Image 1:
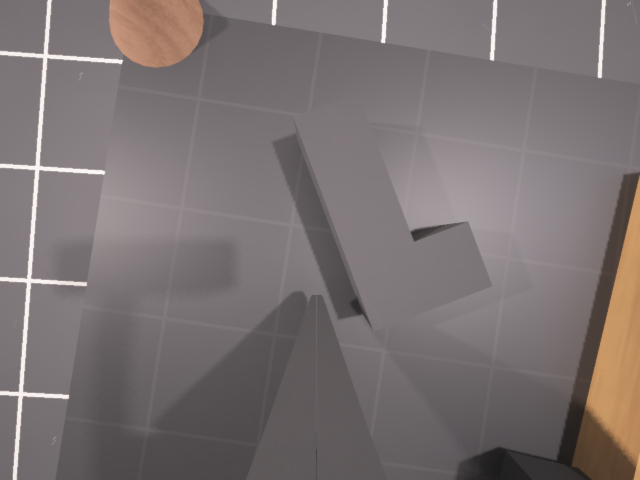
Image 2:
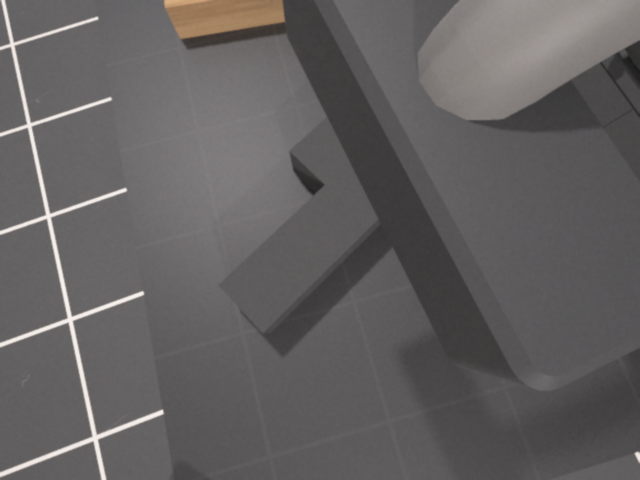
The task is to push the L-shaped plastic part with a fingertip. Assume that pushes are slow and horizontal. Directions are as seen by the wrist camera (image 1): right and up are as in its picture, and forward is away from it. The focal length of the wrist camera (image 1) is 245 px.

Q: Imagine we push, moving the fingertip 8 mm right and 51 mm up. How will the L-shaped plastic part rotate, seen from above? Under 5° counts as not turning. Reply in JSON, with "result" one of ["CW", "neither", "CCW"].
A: {"result": "CW"}

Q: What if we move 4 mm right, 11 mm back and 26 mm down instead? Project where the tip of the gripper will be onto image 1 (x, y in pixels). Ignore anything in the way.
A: (326, 370)
